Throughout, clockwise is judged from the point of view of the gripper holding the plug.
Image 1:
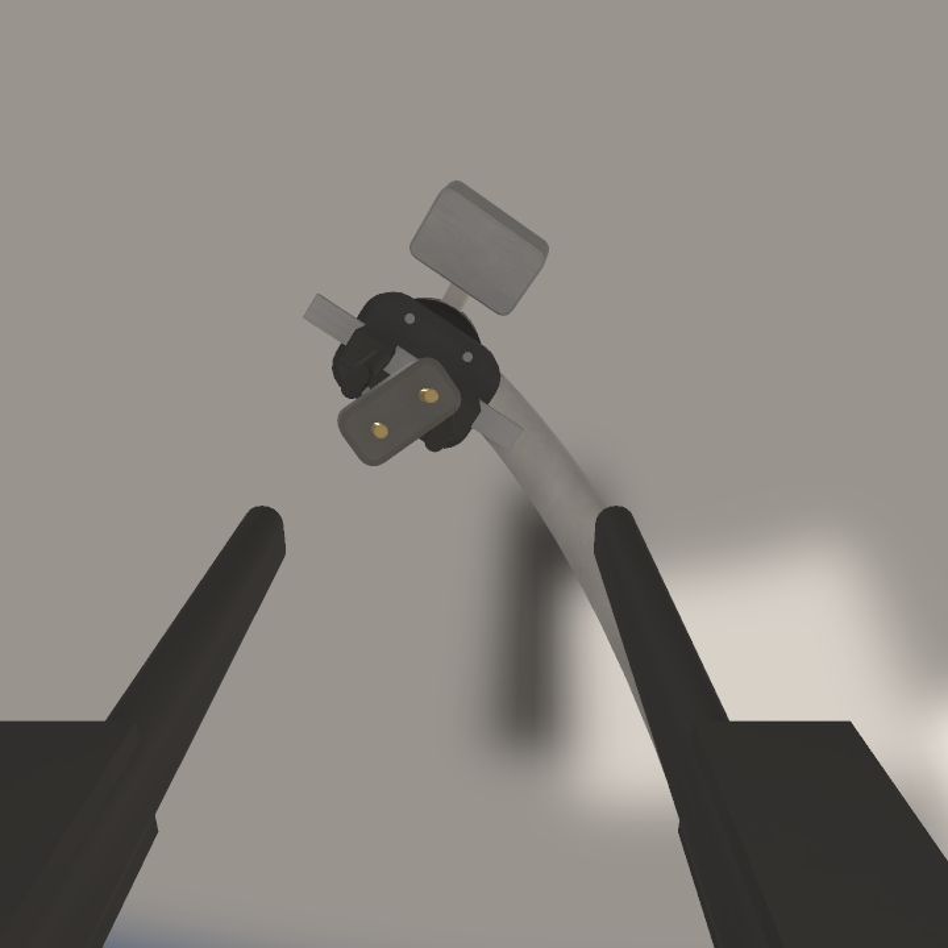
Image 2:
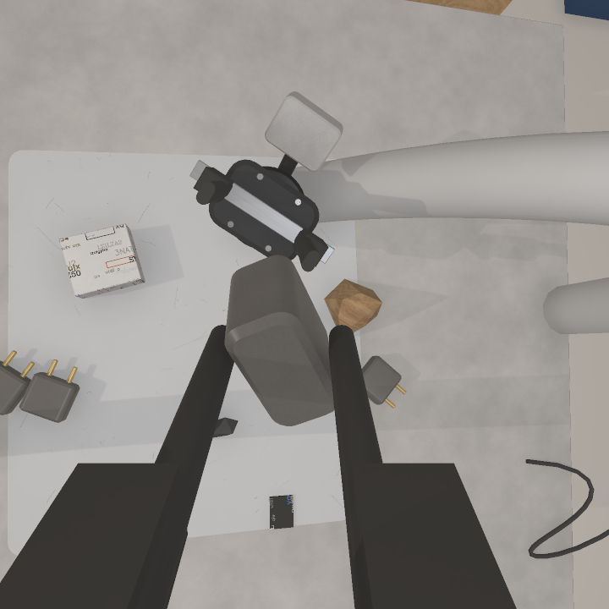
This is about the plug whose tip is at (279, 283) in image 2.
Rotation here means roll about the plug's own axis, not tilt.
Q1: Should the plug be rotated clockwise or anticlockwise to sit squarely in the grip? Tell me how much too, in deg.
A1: clockwise, 22 degrees
